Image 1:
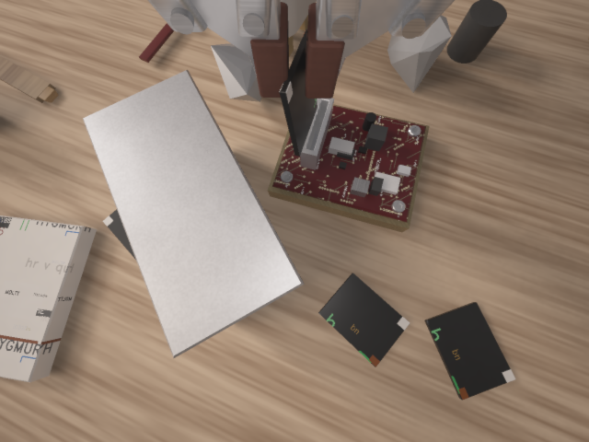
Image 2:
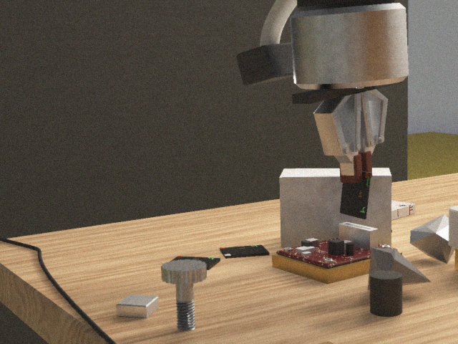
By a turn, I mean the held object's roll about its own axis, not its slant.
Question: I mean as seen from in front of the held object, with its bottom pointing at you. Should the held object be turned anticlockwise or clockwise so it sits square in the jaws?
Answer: Clockwise
